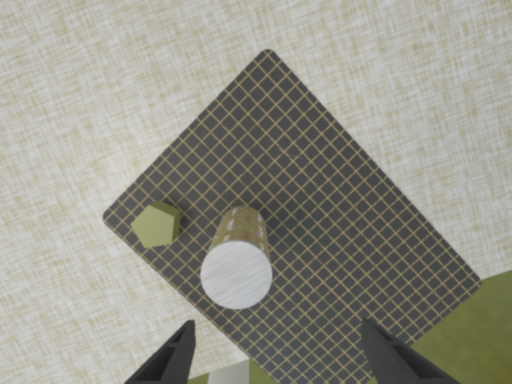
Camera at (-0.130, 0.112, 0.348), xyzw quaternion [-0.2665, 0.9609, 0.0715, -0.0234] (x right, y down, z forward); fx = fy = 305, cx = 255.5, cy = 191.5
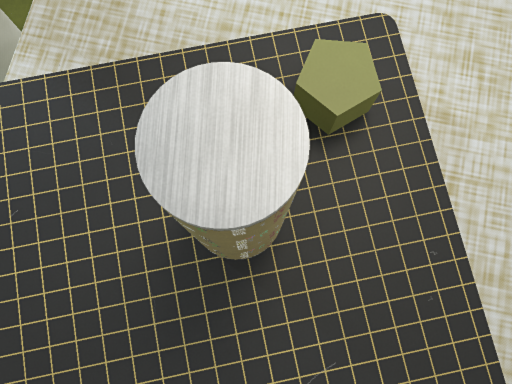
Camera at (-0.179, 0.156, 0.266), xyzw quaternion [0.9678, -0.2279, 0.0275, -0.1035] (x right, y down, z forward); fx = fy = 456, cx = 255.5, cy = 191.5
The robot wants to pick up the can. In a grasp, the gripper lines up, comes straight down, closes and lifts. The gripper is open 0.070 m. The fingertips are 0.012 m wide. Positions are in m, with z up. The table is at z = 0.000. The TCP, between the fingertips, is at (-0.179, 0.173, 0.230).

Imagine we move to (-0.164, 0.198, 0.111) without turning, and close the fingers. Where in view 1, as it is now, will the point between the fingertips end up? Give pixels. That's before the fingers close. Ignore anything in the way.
(234, 260)

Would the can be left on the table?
No.
